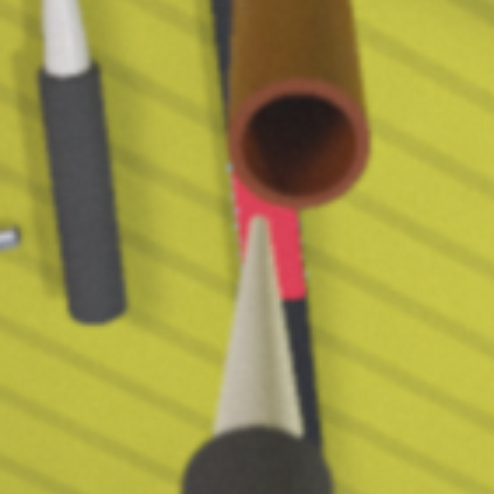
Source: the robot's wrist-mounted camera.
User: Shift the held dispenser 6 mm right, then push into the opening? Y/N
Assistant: Yes. It's already straight, so go ahead.
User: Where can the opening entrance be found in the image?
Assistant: (299, 145)
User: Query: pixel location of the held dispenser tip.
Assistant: (259, 222)
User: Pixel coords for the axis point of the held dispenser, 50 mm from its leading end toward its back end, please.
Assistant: (257, 459)
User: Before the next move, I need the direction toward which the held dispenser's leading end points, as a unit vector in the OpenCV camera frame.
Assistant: [0.02, -0.38, 0.93]
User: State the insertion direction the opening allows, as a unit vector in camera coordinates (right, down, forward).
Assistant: [0.02, -0.38, 0.93]
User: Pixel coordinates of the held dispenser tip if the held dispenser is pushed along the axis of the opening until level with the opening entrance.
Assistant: (259, 135)
